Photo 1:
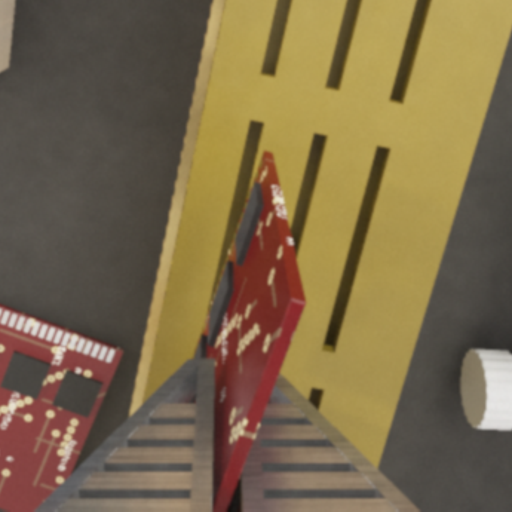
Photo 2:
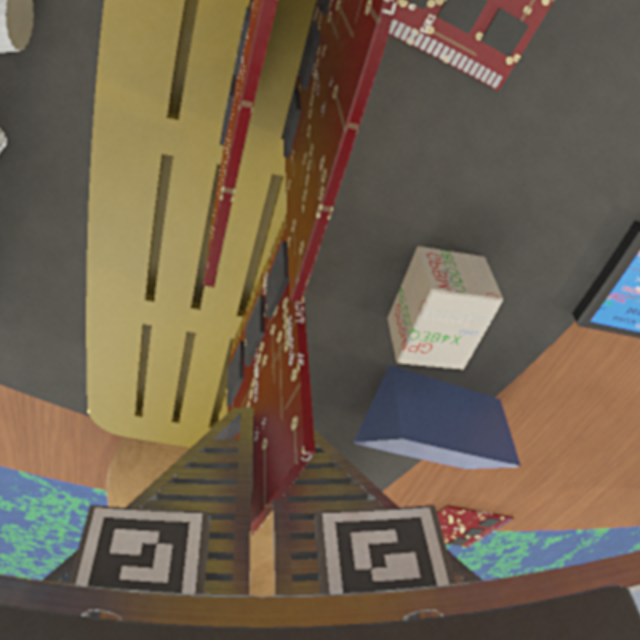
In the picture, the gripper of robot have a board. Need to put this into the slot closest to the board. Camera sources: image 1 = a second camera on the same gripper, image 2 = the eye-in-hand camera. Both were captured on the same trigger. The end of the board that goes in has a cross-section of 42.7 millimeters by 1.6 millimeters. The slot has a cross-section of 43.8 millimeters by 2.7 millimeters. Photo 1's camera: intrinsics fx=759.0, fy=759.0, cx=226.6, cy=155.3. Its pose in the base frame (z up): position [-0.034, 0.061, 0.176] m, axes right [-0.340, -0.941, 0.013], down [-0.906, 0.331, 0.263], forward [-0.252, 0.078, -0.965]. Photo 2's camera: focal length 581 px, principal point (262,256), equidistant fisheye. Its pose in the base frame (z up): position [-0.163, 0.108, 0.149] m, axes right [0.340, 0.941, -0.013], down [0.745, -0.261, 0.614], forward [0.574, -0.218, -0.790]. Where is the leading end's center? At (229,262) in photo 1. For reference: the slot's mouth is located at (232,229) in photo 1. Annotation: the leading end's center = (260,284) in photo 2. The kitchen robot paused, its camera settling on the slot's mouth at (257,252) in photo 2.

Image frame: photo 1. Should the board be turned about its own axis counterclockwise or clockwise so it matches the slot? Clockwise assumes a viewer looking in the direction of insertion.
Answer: Counterclockwise
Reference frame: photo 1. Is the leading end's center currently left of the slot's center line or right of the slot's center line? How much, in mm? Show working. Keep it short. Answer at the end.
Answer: Leading end at (229,262), slot at (232,229)
Gap along the axis ≈ 13.0 mm
Pushed straight in, it lands at (228,235)
Its miss has a component of 4.4 px left
Scale that way ≈ 5.18 px/mm
Offset = 4.4 / 5.18 = 0.8 mm
Final answer: 0.8 mm left
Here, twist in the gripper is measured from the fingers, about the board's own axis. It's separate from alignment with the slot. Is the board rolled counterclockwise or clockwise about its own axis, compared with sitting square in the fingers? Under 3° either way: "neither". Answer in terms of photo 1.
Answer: Clockwise
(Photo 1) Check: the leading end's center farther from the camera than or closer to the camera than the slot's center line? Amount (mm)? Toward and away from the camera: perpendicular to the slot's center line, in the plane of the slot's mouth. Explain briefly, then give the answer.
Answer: Photo 1: leading end at (229,262), slot at (232,229)
Photo 2: leading end at (260,284), slot at (257,252)
Let g be the gap along the axis, d the offset away from photo 1's camera, and s the offset to the right in photo 1
s ≈ -0.9 mm
In photo 1 it looks 5.7 mm out along the axis: 0.36 g + 0.93 d + 0.01 s = 5.7
In photo 2 it looks 7.0 mm out along the axis: 0.61 g - 0.79 d + 0.06 s = 7.0
Solving: g = 13.0 mm, d = 1.1 mm
Final answer: 1.1 mm farther
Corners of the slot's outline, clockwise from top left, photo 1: (250,119), (264,122), (216,331), (203,328)
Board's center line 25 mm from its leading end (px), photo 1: (230,330)
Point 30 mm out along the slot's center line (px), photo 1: (236,298)
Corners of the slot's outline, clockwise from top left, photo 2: (271,173), (283,175), (246,317), (235,316)
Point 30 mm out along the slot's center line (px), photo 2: (254,343)
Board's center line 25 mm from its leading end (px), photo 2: (259,370)
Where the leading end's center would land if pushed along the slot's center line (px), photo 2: (261,248)
